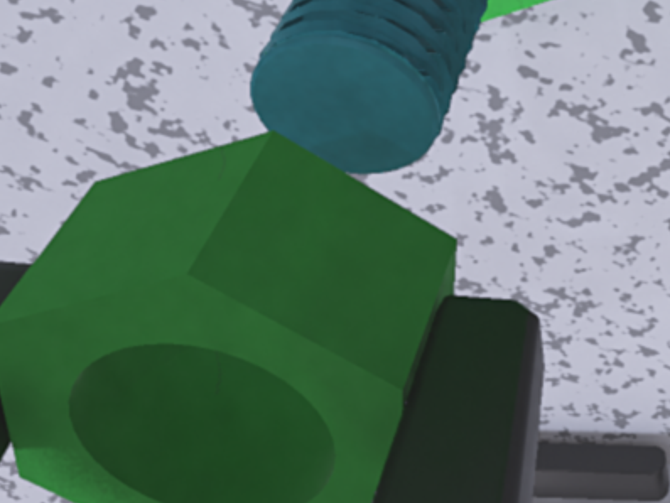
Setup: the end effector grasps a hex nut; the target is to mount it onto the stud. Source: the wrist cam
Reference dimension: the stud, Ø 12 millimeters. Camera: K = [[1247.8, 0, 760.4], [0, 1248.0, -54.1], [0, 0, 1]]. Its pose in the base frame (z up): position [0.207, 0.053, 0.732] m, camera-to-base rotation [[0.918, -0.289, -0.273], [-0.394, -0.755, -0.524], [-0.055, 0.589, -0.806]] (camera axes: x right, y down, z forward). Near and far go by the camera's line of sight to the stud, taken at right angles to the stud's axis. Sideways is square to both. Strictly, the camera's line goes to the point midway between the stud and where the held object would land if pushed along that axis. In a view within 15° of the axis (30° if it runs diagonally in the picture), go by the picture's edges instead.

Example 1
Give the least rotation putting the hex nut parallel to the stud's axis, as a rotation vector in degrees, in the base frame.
[5, -2, 0]

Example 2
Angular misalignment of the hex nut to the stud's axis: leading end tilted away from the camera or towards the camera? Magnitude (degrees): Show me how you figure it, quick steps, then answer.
If it were straight, the hex nut would be seen about 55° from end-on
It's seen about 51° from end-on
Its back end leans 55 - 51 = 4° towards the camera, so its leading end points away from the camera
So: 4° away

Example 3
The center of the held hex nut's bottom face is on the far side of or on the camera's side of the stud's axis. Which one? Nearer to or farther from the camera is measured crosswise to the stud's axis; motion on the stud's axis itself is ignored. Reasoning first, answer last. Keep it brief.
Leading end at [282, 279], stud at [343, 111]
Gap along the axis ≈ 10.3 mm
Pushed straight on, it lands at [342, 146]
Its miss has a component of 32.6 px away from the camera
Scale that way ≈ 11.1 px/mm
Offset = 32.6 / 11.1 = 2.9 mm
So: far side

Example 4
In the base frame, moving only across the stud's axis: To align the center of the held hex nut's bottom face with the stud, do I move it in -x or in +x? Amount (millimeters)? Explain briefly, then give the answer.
Move right ≈ -0.9 mm, along [0.63, -0.78, 0.00]
Move away from the camera ≈ -2.9 mm, along [-0.78, -0.63, 0.00]
x: -0.9 × 0.63 + -2.9 × -0.78 = 1.7 mm
So: 1.7 mm +x

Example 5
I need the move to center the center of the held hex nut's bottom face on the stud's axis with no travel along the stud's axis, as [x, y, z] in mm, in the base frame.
[1.7, 2.5, 0.0]

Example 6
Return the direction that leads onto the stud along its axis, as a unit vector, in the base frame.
[0.00, 0.00, -1.00]

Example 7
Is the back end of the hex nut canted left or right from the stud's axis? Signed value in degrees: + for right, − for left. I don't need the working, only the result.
-2

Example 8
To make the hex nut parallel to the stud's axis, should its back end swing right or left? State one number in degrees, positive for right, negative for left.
2
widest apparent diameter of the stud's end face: 195 px
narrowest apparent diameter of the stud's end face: 129 px
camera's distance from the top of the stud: 8.1 cm
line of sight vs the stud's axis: 48°
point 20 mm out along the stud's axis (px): [207, 402]
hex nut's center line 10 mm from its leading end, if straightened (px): [208, 443]
